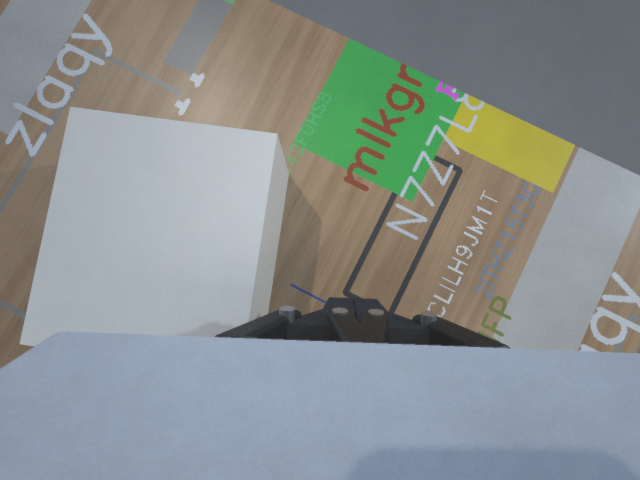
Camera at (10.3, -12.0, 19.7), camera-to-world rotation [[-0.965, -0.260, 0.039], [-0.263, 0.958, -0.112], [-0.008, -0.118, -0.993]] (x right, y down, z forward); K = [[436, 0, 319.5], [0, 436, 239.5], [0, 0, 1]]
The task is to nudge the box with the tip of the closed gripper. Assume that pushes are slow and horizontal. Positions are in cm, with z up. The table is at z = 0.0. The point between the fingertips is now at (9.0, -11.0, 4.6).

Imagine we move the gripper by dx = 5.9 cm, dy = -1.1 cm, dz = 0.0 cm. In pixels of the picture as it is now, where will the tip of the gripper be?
(194, 254)

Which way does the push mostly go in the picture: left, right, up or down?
left

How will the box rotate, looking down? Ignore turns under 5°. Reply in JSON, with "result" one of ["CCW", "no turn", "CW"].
{"result": "no turn"}
